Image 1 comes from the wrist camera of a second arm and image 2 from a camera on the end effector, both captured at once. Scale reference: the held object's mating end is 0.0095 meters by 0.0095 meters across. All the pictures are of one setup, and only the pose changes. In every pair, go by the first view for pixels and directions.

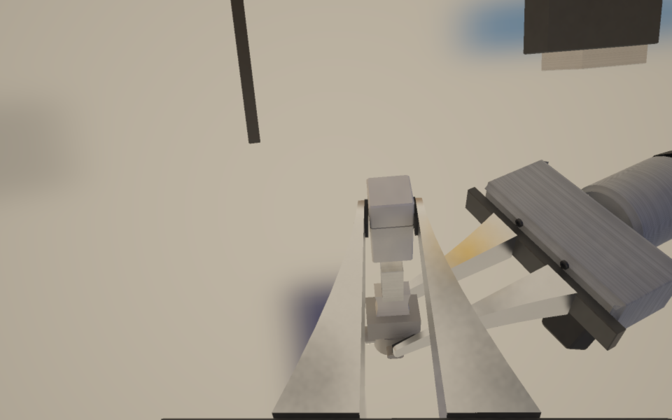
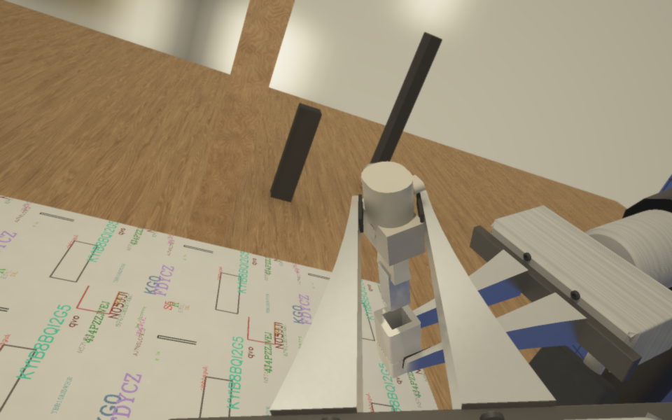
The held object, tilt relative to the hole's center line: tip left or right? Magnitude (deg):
0°
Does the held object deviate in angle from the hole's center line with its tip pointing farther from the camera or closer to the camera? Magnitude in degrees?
0°
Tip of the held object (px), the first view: (391, 263)
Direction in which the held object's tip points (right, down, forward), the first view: [-0.09, -0.70, -0.71]

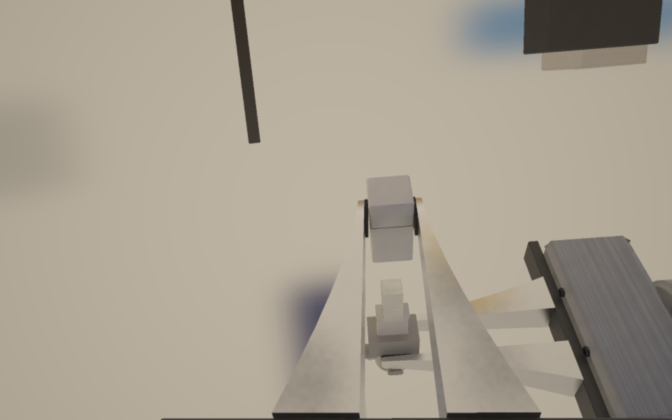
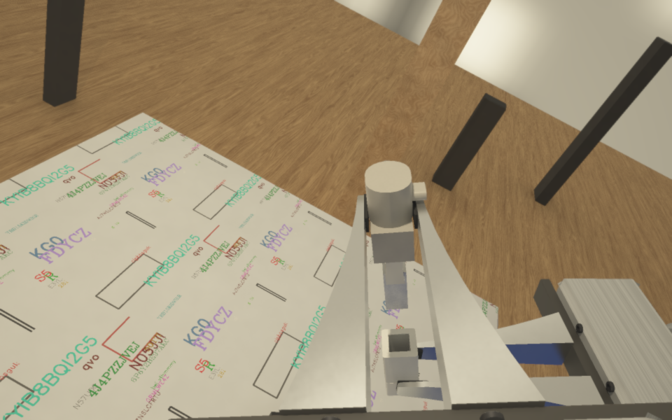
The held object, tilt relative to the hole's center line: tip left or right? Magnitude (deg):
0°
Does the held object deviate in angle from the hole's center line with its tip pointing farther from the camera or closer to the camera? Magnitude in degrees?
0°
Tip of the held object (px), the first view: (391, 287)
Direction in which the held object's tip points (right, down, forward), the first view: [-0.09, -0.70, -0.71]

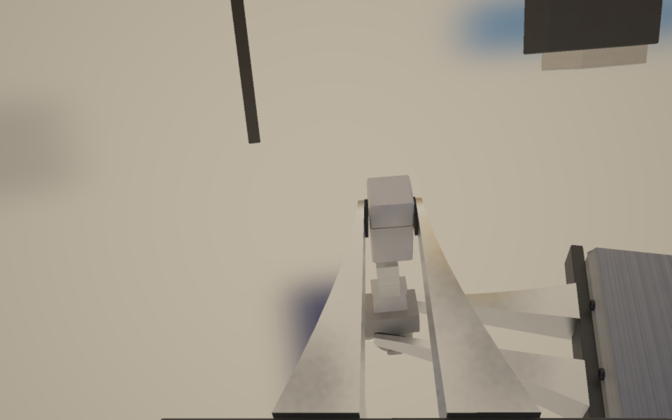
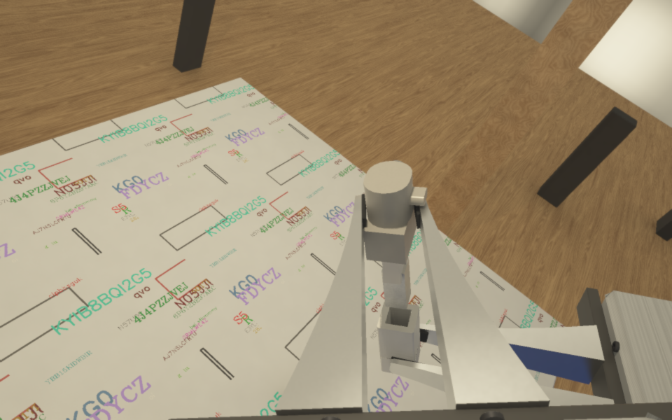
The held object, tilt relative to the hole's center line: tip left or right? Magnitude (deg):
Left, 2°
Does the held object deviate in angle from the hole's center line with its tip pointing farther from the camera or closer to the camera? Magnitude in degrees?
Closer, 1°
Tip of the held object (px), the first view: (386, 258)
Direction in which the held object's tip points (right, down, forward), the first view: [-0.13, -0.69, -0.71]

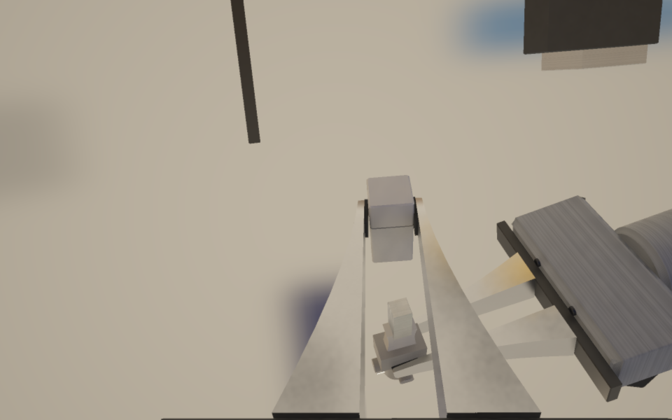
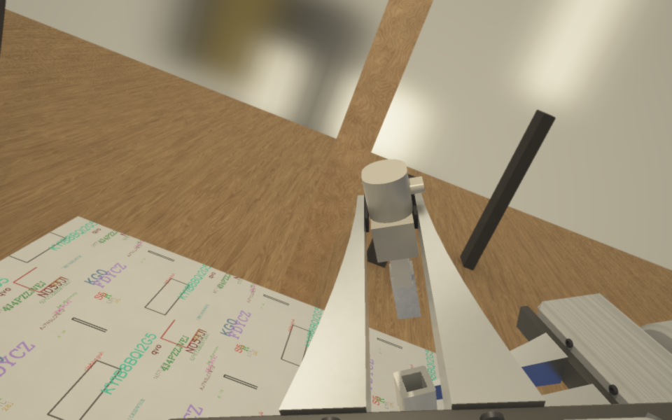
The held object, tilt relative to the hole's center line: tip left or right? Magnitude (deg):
0°
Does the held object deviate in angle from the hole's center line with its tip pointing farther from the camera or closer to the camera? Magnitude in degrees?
Closer, 3°
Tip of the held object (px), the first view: (399, 307)
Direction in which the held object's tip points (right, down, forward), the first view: [-0.09, -0.66, -0.75]
